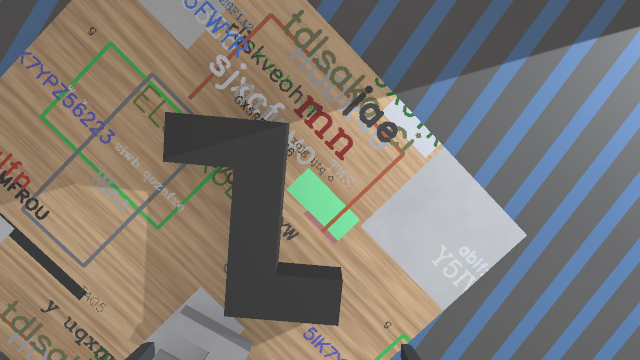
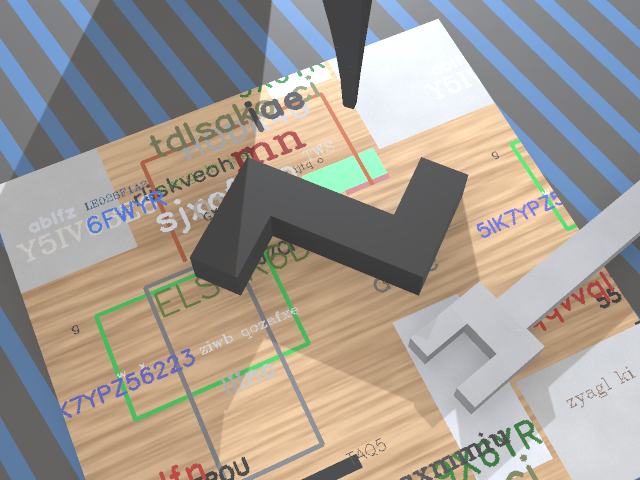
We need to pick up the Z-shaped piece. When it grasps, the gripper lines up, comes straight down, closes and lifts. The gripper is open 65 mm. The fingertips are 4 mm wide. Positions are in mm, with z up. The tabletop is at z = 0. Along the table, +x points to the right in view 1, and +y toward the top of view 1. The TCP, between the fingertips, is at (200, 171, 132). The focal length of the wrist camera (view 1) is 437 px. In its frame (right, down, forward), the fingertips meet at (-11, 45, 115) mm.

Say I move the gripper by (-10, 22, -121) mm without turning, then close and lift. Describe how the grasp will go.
It's held firmly, and lifts cleanly.

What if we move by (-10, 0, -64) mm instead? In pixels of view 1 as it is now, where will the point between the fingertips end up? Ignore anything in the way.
(266, 270)

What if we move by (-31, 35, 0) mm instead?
(153, 217)
